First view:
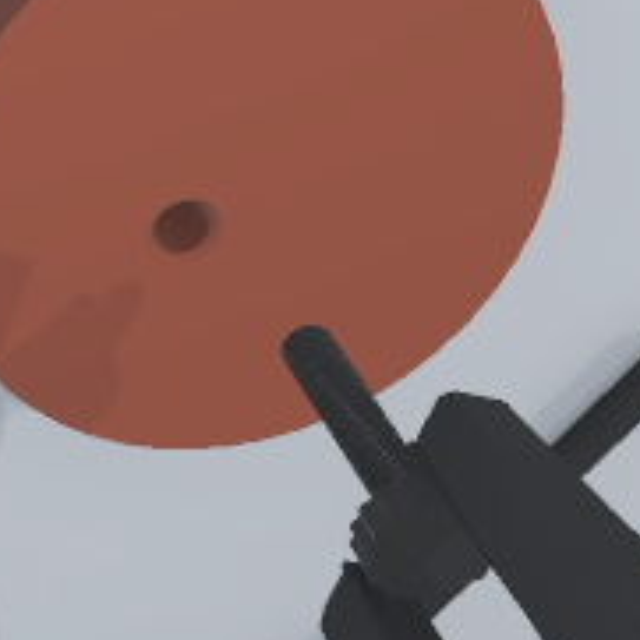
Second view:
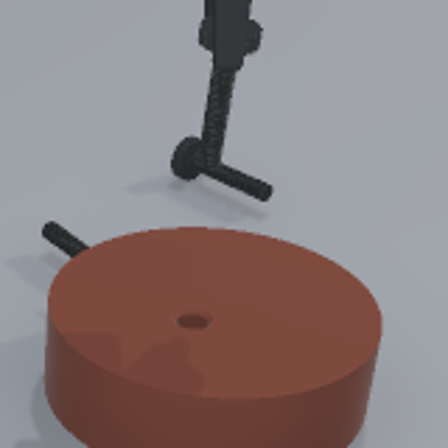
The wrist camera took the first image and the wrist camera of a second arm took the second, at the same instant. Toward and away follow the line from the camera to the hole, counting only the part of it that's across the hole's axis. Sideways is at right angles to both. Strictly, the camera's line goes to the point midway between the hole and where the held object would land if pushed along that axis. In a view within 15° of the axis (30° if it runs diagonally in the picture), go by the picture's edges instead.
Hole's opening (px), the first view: (184, 231)
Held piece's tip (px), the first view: (305, 344)
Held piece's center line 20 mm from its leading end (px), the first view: (416, 511)
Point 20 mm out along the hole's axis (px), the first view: (252, 341)
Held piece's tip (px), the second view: (208, 163)
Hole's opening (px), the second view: (193, 318)
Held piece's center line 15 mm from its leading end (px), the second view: (222, 78)
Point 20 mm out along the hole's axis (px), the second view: (204, 214)
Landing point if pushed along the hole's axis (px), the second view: (192, 306)
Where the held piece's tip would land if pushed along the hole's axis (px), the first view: (203, 192)

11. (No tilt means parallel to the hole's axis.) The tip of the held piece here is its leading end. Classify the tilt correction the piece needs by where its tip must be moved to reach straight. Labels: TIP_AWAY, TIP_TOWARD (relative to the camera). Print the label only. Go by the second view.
TIP_TOWARD

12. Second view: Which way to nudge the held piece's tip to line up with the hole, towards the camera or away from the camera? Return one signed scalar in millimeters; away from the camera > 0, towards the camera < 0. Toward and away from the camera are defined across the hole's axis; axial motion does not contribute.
-4

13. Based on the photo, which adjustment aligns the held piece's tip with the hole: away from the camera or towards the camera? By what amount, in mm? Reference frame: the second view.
Towards, 4 mm

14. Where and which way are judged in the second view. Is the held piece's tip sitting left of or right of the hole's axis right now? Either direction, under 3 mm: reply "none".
none
